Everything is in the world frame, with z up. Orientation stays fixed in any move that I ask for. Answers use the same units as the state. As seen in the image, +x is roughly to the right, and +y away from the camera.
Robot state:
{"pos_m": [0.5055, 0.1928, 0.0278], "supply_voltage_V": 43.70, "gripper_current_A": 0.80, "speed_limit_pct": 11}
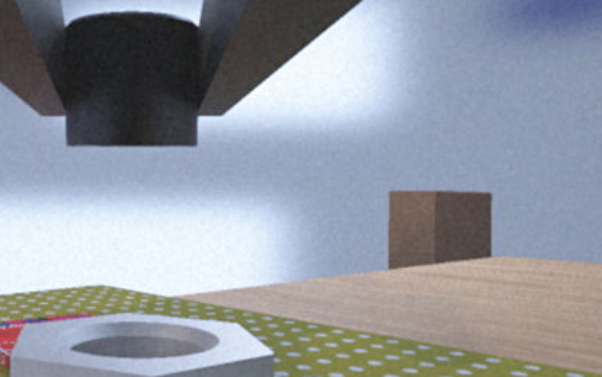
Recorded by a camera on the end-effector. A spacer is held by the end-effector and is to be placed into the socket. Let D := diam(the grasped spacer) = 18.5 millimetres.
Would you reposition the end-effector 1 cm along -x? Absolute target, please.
[0.4955, 0.1928, 0.0278]
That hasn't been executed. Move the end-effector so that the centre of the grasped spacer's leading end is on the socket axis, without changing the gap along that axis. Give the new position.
[0.5065, 0.1933, 0.0278]
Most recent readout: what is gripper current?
0.80 A
